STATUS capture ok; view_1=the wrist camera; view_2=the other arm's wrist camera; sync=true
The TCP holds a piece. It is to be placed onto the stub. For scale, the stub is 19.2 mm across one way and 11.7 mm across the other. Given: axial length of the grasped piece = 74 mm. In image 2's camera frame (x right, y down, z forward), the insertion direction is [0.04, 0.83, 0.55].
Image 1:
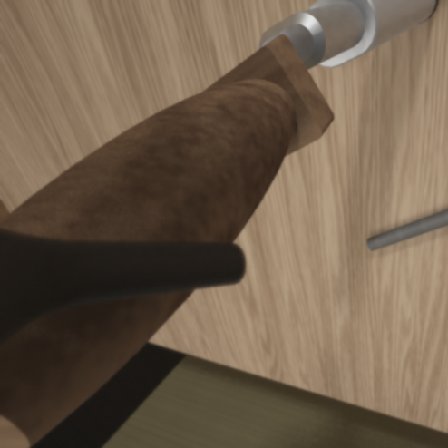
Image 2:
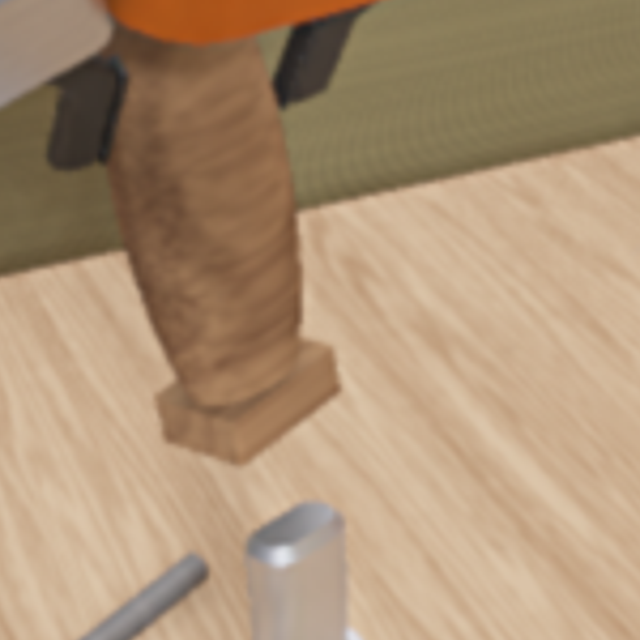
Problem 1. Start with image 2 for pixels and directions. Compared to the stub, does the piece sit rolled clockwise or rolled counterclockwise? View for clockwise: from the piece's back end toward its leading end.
counterclockwise

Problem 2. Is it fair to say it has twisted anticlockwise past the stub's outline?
Yes
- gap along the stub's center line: 18.0 mm
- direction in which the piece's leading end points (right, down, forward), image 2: [0.17, 0.84, 0.51]
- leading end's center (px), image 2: [253, 416]

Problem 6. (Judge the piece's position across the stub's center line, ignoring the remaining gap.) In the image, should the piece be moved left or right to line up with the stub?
Right
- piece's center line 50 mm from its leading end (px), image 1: [113, 251]
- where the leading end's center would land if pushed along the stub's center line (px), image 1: [304, 85]
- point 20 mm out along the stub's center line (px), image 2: [290, 425]
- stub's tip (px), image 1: [287, 49]

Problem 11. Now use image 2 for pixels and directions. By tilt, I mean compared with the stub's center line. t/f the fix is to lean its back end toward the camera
true

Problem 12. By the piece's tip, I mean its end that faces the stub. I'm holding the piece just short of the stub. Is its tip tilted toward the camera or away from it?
Toward the camera.
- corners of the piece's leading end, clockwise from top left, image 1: [199, 94], [285, 30], [337, 118], [252, 164]
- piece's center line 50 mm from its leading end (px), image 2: [193, 136]

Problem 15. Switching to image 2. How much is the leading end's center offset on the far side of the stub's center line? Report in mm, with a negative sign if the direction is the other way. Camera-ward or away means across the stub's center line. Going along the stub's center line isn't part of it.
6.2

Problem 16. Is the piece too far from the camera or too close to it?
Too far from the camera, by 6.2 mm.
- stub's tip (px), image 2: [295, 523]

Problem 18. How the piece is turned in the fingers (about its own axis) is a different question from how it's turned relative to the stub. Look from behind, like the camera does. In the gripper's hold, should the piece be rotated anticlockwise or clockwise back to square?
It should be rotated clockwise by 17 degrees.

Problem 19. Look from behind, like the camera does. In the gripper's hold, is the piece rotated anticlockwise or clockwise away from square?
It's rotated anticlockwise by 17 degrees.
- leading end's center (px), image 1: [266, 106]
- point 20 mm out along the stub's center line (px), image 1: [239, 67]
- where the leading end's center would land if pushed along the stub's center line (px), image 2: [259, 504]

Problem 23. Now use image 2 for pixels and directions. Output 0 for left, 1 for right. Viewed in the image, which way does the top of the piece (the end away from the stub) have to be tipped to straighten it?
1

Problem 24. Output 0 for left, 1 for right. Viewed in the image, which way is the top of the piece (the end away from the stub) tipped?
0
